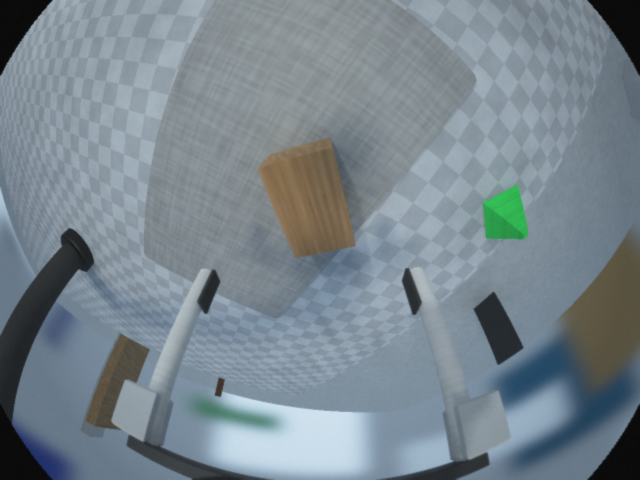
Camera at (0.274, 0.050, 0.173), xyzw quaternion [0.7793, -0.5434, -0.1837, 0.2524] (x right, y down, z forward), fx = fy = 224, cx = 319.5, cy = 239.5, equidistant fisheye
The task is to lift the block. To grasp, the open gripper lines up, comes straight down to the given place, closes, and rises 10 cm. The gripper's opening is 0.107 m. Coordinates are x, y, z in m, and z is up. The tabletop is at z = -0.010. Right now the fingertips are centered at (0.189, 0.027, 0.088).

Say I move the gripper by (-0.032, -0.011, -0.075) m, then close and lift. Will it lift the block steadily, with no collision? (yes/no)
no

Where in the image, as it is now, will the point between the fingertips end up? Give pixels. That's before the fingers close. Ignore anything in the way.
(312, 242)

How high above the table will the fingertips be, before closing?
0.023 m

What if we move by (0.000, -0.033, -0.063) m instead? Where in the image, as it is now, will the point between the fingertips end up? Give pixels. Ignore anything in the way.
(351, 230)

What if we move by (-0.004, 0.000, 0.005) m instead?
(305, 287)

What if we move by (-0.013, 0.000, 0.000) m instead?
(300, 291)

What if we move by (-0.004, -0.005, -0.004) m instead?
(313, 278)

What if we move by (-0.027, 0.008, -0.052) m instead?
(291, 249)

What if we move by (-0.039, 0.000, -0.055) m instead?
(296, 260)

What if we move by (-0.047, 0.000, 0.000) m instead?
(287, 320)

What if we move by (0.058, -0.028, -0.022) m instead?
(395, 185)
